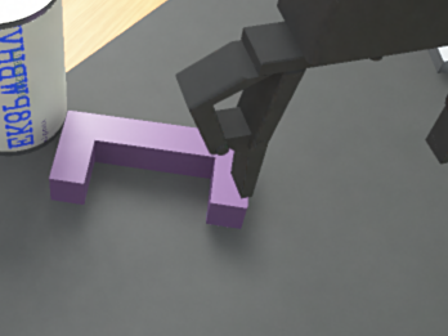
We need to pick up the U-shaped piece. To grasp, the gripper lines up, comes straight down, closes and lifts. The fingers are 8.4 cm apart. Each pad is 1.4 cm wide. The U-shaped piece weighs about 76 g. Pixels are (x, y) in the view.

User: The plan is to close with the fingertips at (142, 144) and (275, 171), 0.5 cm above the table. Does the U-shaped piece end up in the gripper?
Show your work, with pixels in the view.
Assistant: Way in: a finger hits the U-shaped piece at (141, 135).
Answer: No.
